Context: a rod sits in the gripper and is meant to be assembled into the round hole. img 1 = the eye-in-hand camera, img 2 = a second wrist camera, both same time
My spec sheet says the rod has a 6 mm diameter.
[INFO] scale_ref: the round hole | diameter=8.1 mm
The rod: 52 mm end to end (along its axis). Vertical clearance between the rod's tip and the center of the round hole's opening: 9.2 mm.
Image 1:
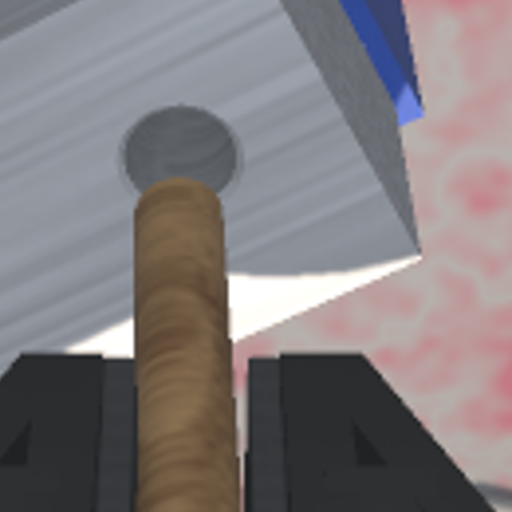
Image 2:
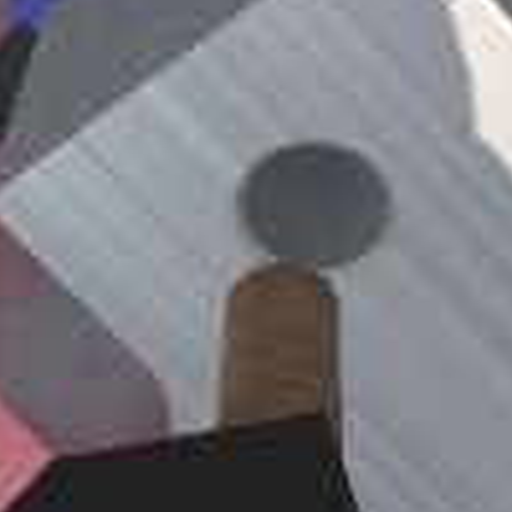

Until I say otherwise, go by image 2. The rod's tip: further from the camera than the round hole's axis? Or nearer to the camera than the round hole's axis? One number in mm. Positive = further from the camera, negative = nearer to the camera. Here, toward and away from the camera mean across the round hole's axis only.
0.4
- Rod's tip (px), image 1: (178, 215)
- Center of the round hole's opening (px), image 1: (180, 162)
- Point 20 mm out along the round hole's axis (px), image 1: (178, 320)
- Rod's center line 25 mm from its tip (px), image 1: (187, 463)
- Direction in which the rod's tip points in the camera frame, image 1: [-0.03, -0.67, 0.75]
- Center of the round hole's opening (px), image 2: (315, 212)
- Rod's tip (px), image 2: (282, 312)
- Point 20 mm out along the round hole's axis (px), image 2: (290, 437)
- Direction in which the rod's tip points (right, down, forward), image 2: [0.01, -0.40, 0.92]
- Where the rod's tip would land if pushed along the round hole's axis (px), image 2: (294, 216)
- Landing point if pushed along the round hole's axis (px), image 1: (179, 147)
